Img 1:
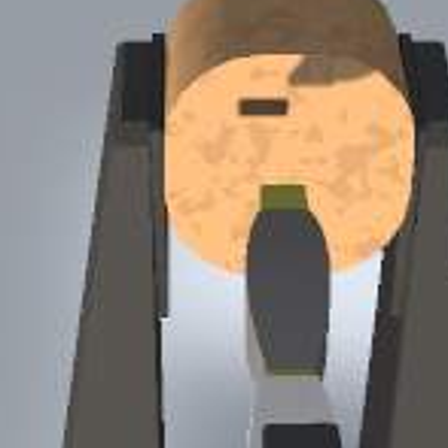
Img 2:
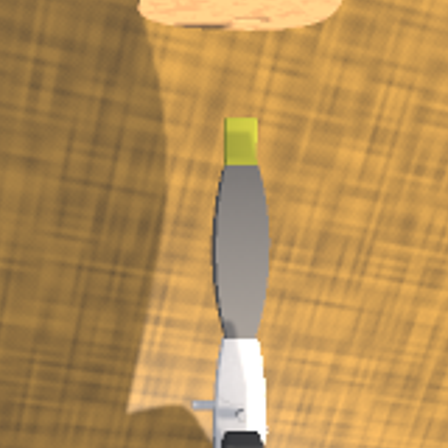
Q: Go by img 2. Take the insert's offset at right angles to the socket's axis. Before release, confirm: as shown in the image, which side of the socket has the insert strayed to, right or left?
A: Left
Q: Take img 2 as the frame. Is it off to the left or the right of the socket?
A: left
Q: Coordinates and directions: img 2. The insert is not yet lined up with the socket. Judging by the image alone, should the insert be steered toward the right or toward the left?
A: Toward the right
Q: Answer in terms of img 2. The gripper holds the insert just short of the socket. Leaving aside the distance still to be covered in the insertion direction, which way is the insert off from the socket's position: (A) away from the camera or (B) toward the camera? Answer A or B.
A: B
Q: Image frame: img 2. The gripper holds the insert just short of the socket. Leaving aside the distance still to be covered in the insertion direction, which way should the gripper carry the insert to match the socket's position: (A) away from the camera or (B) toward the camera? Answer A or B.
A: A
